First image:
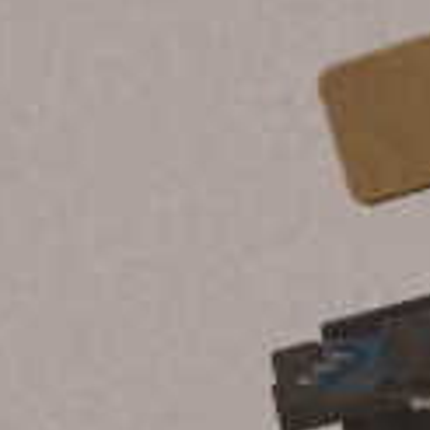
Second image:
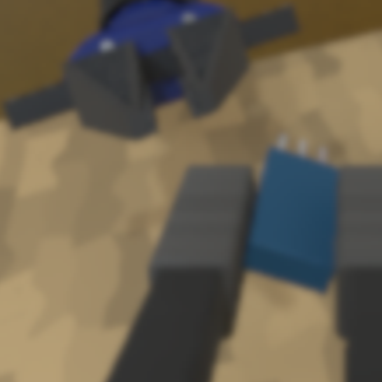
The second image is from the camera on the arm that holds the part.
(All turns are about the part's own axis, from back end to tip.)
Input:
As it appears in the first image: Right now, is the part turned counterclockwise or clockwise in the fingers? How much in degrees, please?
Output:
Counterclockwise, 19.6°
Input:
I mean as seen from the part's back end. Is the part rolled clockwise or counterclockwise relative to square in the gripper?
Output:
Clockwise
